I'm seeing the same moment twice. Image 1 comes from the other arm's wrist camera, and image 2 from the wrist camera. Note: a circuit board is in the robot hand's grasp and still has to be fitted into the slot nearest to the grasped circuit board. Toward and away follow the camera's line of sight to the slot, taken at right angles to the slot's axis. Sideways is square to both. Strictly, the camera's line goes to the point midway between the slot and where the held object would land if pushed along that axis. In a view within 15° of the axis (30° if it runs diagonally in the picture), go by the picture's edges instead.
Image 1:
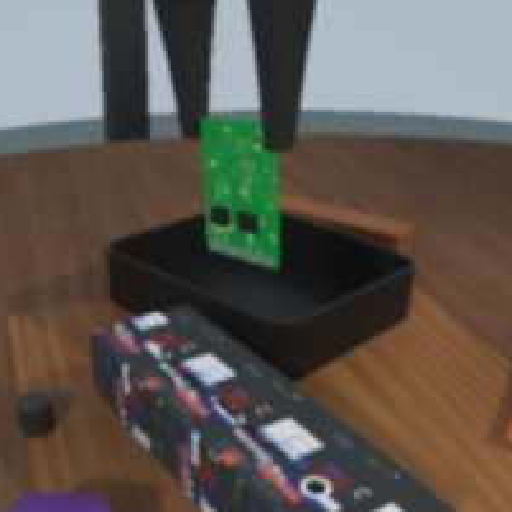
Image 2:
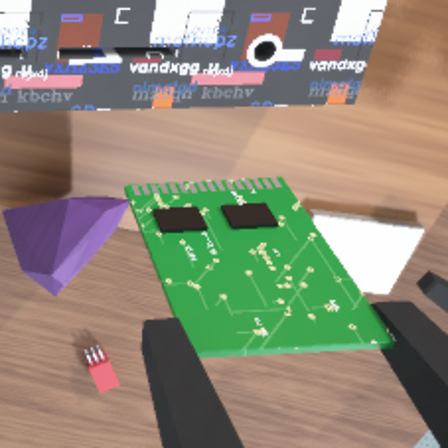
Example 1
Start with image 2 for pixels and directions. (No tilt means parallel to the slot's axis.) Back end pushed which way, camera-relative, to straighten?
Away from the camera.

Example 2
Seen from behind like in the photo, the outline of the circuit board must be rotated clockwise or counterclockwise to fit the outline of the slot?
clockwise

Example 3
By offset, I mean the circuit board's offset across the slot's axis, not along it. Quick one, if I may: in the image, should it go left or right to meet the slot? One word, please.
right

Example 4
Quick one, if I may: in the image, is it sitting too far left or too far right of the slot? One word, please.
left

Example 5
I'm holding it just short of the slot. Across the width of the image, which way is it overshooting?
To the left.

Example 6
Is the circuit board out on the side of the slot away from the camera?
No

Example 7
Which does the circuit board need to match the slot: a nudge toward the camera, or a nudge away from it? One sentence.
It needs a nudge away from the camera.

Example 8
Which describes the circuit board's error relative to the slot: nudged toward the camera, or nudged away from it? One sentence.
It's nudged toward the camera.

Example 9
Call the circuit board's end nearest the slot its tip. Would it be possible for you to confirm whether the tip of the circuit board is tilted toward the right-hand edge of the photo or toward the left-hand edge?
It is tilted toward the right-hand edge.

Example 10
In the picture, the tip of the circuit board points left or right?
right

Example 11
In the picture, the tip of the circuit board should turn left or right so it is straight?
left
